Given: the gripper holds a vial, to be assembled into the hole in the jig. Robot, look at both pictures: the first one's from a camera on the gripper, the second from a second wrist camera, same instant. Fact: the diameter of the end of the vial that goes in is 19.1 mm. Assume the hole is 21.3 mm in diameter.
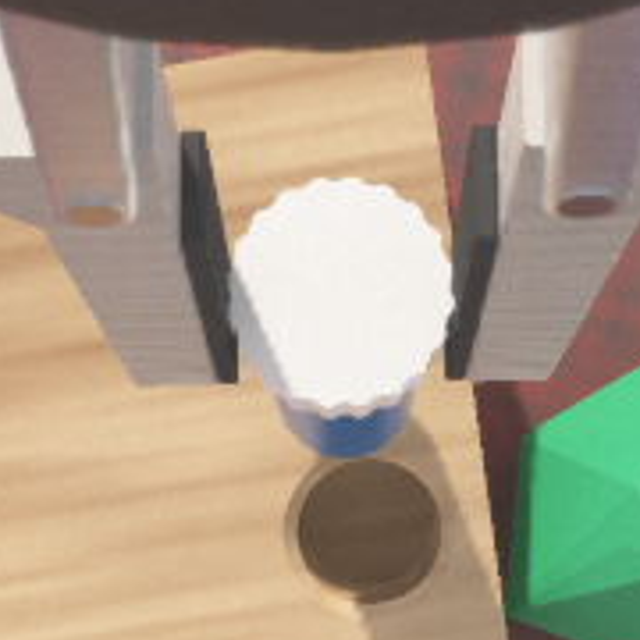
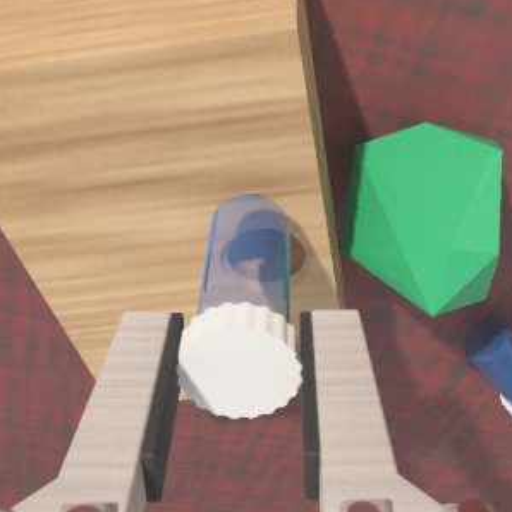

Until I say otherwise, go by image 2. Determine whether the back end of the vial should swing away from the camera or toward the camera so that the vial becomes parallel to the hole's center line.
away
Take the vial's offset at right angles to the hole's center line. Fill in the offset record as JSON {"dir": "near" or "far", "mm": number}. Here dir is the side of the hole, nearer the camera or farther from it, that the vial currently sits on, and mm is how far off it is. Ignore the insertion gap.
{"dir": "near", "mm": 20.5}
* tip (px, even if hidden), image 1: (345, 390)
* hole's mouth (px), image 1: (369, 533)
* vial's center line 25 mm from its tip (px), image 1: (342, 350)
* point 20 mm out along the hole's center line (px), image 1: (372, 550)
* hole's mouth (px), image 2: (266, 261)
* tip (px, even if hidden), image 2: (250, 225)
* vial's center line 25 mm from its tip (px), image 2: (245, 287)
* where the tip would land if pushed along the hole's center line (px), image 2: (251, 206)
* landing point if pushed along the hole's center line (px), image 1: (344, 389)
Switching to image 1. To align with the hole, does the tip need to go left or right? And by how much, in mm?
3.7 mm right
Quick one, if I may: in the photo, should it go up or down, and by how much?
Down, 20.6 mm
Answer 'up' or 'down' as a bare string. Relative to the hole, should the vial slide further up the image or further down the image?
down
